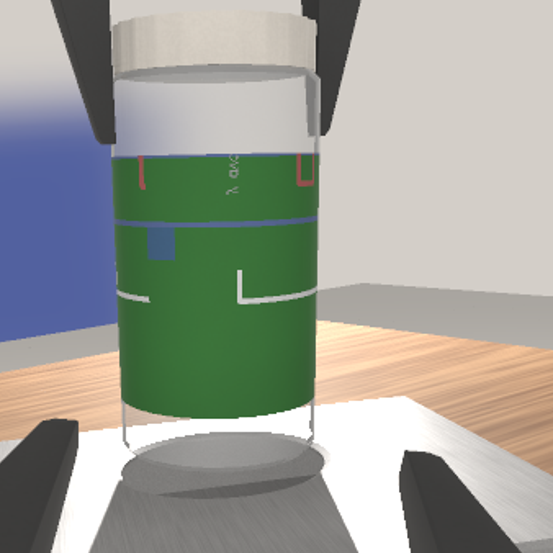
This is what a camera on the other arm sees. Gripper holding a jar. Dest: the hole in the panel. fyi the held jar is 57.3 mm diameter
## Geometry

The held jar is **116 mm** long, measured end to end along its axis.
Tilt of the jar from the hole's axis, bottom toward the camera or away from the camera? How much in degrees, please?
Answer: 1° away
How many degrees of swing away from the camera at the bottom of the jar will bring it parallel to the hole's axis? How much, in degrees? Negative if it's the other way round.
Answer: -1
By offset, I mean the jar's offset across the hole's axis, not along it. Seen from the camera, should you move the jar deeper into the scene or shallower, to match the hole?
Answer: Shallower
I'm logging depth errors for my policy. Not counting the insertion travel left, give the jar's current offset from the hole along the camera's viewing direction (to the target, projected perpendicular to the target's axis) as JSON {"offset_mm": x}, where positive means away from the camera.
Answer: {"offset_mm": 3}
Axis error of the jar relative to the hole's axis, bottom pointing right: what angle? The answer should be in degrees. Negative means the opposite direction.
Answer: -3
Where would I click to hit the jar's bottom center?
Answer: (218, 442)
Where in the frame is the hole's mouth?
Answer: (222, 460)
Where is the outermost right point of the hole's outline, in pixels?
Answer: (323, 454)
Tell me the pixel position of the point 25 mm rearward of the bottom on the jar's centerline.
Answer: (217, 361)
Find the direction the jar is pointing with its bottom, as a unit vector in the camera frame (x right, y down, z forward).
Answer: [0.02, 0.96, 0.26]
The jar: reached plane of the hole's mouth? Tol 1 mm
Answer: No
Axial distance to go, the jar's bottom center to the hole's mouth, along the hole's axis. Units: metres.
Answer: 0.005 m
